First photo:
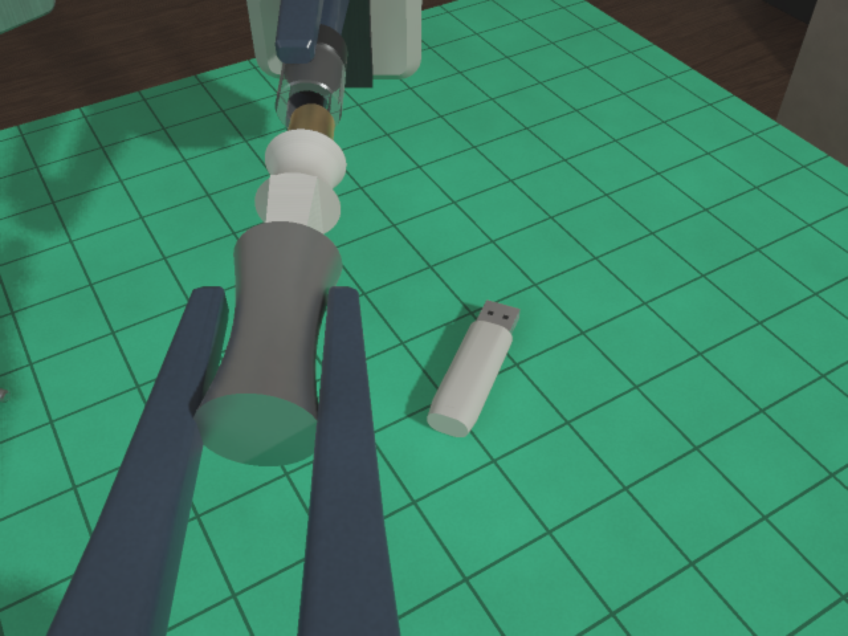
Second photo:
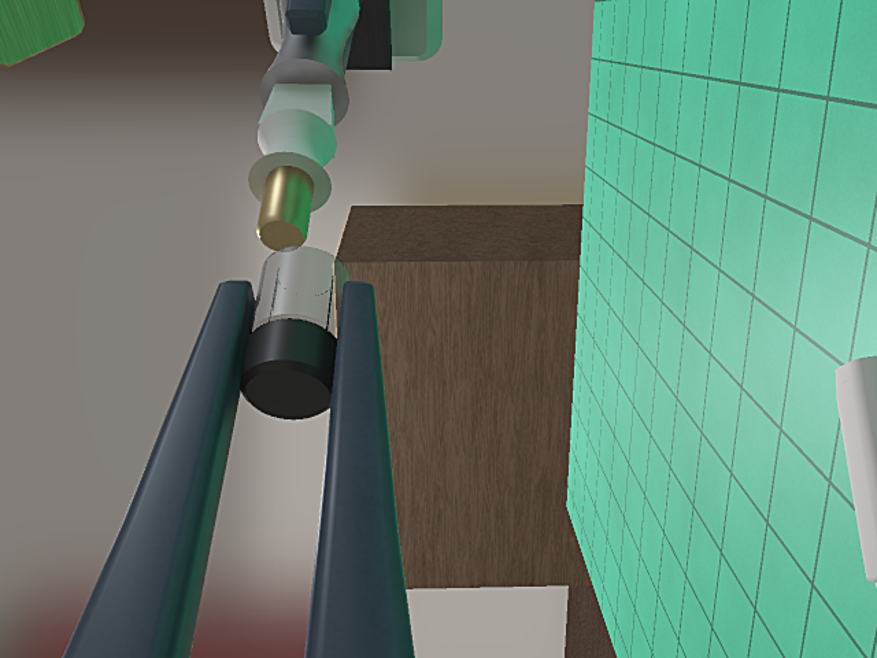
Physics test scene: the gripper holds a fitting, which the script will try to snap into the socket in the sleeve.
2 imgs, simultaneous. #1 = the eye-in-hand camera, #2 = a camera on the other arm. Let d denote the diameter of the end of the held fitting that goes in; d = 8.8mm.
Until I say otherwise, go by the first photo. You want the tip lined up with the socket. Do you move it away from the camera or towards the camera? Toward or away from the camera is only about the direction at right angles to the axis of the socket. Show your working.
The first photo: tip at [313, 120], socket at [308, 110]
The second photo: tip at [281, 236], socket at [305, 275]
Let g be the gap along the axis, d the offset away from the first photo's camera, and s the offset to the right in the first photo
s ≈ 1.2 mm
In the first photo it looks 1.8 mm out along the axis: 0.58 g + 0.82 d = 1.8
In the second photo it looks -5.1 mm across the axis (right is positive): 0.92 d + 0.4 s = -5.1
Solving: g = 11.7 mm, d = -6.1 mm
=> away
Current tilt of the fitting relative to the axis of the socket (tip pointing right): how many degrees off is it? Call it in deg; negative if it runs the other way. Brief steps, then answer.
Tip at [313, 120]
50 mm back along its center line: [280, 307]
If it were straight, that would be at [287, 308]
The difference has a component of 7.9 px left
At about 6.45 px/mm, that's 7.9 / 6.45 = 1.2 mm
Its rear end leans asin(1.2 / 50) = 1° that way, so its tip points right
=> 1
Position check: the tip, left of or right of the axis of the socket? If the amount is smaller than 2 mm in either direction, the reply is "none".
none
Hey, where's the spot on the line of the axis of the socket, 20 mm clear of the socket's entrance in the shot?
[299, 169]
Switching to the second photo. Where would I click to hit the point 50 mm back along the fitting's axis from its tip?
[309, 67]
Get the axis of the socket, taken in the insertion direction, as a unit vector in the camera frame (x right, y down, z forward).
[0.00, 0.76, -0.65]
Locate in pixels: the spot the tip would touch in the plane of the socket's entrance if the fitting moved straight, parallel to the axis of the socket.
[272, 285]
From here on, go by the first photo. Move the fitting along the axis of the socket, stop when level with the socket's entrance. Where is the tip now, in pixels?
[317, 86]
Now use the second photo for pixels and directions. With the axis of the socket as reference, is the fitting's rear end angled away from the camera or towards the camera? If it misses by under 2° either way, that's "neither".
neither
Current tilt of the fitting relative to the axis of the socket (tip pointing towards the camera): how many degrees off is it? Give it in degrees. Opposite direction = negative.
-1
